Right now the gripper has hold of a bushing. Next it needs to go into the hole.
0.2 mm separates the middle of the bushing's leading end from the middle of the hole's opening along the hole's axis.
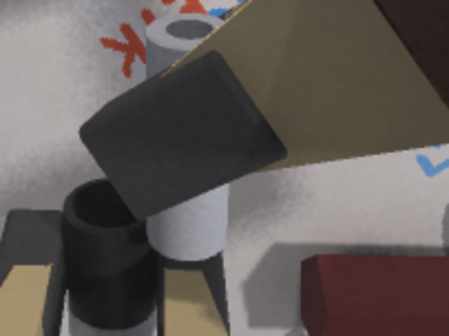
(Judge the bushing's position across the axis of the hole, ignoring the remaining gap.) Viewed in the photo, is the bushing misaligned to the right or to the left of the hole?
Right
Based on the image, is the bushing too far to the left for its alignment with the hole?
No
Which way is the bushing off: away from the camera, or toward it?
toward
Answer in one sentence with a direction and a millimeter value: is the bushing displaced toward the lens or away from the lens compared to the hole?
It is displaced 6.4 mm toward the lens.
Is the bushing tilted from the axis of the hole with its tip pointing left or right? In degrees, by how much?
Right, 0.4°
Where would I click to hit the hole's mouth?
[110, 203]
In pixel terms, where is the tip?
[187, 234]
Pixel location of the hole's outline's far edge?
[111, 181]
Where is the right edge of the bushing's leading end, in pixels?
[226, 234]
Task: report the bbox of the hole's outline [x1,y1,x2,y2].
[72, 181, 148, 227]
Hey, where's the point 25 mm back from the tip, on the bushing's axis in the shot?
[189, 52]
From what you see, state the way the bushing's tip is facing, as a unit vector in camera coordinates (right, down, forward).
[0.03, 0.92, 0.39]
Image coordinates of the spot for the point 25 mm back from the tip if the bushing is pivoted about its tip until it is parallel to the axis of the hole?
[190, 51]
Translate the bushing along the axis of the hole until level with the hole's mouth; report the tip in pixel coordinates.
[186, 235]
